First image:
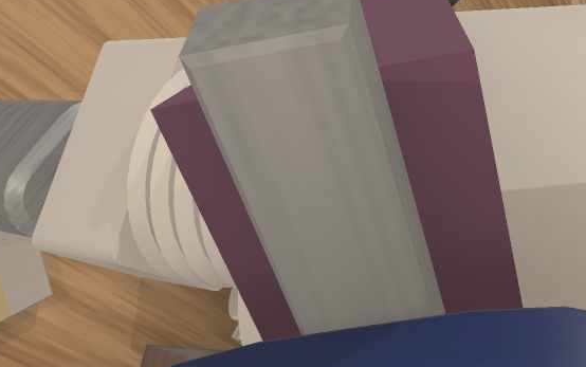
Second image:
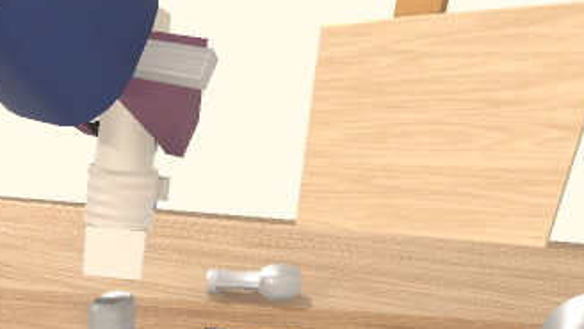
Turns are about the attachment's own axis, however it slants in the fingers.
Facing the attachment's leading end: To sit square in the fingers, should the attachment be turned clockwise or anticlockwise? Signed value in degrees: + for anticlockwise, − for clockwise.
+31
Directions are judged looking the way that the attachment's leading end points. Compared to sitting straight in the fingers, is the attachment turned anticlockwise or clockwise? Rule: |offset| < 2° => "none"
Anticlockwise
